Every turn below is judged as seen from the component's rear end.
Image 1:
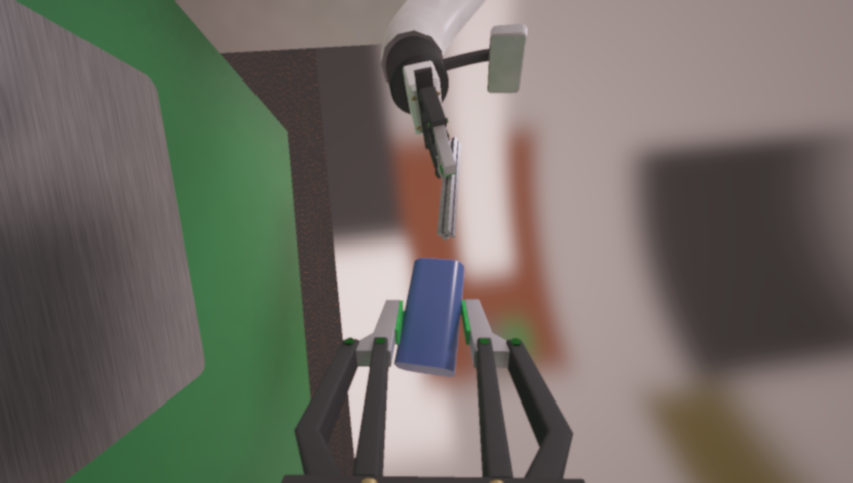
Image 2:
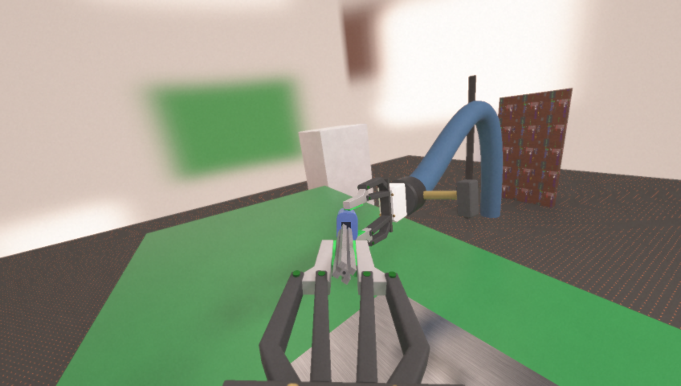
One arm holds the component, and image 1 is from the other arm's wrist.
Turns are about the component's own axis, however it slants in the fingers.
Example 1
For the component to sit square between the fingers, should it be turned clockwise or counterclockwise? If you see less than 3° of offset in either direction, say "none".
counterclockwise

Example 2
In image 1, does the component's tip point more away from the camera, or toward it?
toward
